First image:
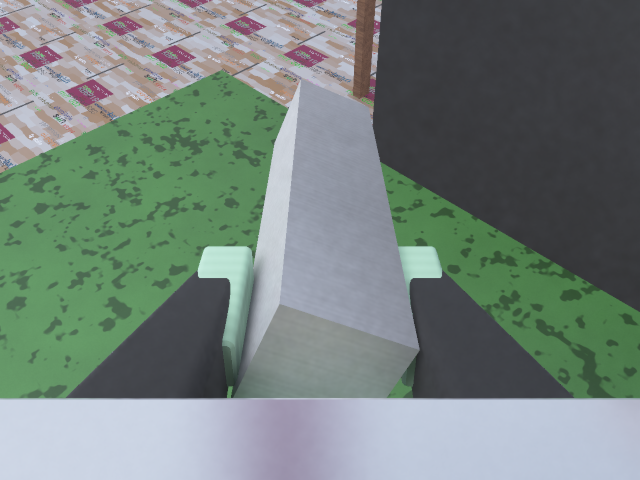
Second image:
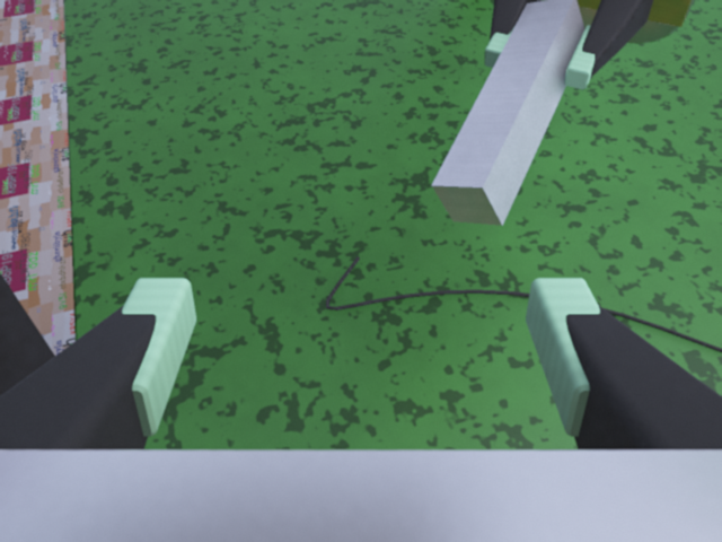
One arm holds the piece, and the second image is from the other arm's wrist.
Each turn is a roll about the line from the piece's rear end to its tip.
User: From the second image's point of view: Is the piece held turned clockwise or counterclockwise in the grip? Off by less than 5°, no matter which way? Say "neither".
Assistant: Counterclockwise
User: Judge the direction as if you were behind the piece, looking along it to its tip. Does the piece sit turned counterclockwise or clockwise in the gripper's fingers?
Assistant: Clockwise
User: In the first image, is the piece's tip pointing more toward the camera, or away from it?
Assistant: Away
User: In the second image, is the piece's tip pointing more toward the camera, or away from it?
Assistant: Toward
